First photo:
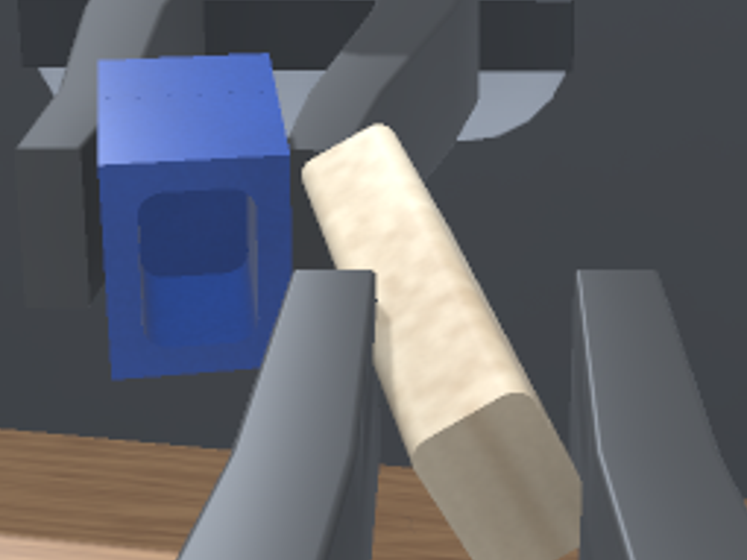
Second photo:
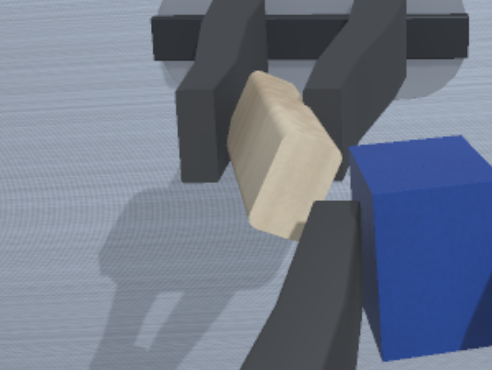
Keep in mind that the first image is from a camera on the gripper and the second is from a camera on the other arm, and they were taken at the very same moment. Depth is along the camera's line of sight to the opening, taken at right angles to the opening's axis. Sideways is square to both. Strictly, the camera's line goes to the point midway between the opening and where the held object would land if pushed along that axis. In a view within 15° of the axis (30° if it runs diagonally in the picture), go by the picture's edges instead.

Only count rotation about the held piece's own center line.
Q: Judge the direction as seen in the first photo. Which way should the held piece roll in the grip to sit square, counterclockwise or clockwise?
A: clockwise

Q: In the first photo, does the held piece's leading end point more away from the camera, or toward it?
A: away

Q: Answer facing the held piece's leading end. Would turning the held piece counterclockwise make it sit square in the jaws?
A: yes

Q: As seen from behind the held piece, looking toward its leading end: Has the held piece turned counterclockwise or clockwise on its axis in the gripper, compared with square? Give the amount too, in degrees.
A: 26 deg counterclockwise

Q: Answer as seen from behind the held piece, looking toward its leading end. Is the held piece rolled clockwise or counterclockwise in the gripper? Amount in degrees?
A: 26 deg counterclockwise
